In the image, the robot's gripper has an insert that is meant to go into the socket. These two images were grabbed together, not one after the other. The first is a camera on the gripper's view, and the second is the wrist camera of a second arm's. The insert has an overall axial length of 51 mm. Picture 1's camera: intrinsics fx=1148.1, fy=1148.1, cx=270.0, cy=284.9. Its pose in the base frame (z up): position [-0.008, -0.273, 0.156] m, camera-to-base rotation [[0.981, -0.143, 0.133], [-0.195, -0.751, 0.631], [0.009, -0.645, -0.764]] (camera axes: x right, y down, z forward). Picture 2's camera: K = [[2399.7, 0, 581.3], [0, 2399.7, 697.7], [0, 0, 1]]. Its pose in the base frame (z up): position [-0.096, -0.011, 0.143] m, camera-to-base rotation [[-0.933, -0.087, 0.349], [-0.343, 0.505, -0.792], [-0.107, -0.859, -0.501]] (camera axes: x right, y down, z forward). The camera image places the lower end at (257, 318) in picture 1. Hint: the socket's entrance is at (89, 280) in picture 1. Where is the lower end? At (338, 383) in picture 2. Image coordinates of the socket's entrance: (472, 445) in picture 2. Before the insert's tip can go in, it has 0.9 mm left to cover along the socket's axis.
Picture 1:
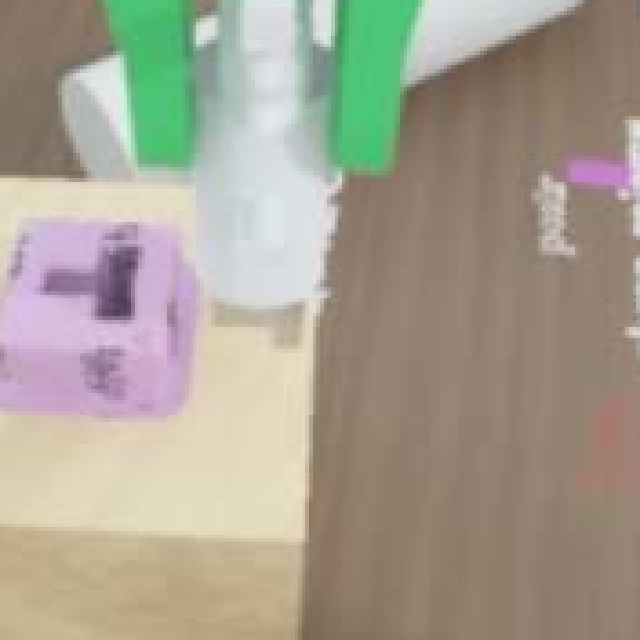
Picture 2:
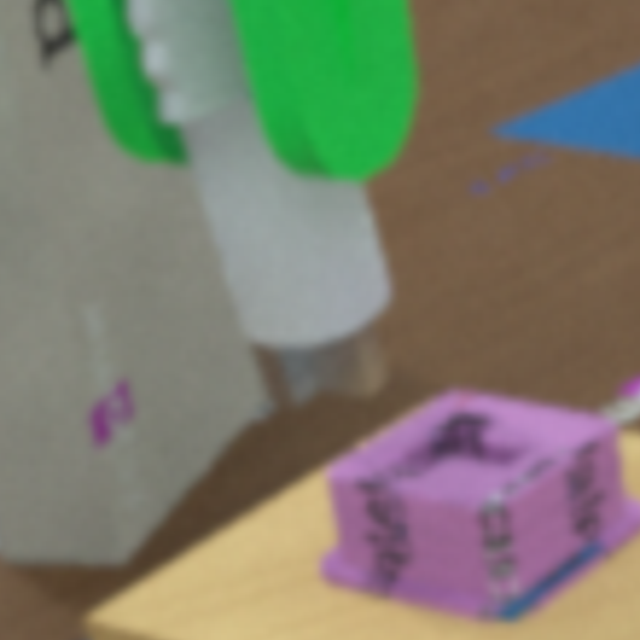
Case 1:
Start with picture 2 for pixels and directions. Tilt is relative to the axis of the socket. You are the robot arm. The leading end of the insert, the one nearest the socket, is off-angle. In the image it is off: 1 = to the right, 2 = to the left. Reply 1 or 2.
1
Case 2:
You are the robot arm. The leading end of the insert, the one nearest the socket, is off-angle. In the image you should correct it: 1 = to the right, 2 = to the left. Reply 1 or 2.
2
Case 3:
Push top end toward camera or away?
away
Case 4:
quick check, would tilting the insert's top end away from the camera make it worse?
no
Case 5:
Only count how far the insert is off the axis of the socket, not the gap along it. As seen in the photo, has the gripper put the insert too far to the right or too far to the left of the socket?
It has put it too far to the left.
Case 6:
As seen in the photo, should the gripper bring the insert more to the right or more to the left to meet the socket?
It should bring it more to the right.
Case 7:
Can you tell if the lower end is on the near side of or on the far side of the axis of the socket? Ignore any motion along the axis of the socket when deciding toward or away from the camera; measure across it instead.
Far side
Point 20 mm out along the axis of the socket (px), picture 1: (67, 150)
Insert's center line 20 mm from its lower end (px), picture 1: (261, 170)
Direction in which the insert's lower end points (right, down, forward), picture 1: [-0.03, 0.75, 0.67]
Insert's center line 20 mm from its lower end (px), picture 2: (281, 189)
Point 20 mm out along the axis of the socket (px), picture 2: (441, 228)
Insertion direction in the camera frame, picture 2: [0.11, 0.86, 0.50]
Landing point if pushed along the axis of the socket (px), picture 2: (340, 392)
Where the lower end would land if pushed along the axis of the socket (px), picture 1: (257, 323)
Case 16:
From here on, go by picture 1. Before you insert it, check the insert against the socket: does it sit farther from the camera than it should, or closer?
Closer
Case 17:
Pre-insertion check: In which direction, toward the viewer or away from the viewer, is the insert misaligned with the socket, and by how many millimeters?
Toward the viewer, 8.4 mm
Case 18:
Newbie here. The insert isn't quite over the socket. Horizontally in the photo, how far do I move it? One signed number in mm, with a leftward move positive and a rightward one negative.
+18.2 mm
